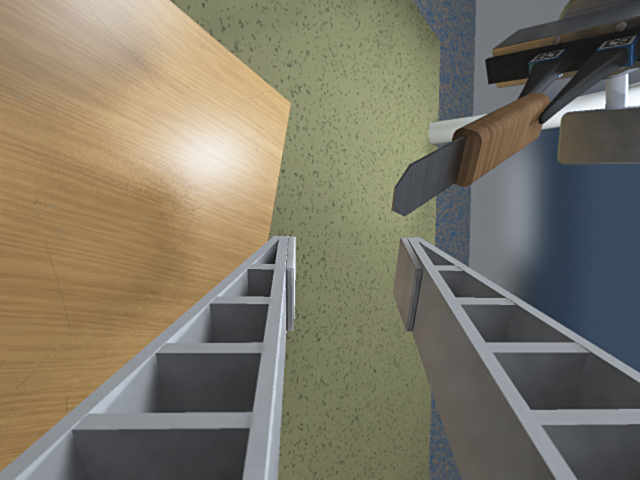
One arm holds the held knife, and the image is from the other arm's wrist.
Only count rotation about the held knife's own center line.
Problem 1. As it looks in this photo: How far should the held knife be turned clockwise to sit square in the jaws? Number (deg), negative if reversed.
-18
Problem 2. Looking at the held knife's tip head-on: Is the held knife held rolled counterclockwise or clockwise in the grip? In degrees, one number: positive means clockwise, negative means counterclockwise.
18
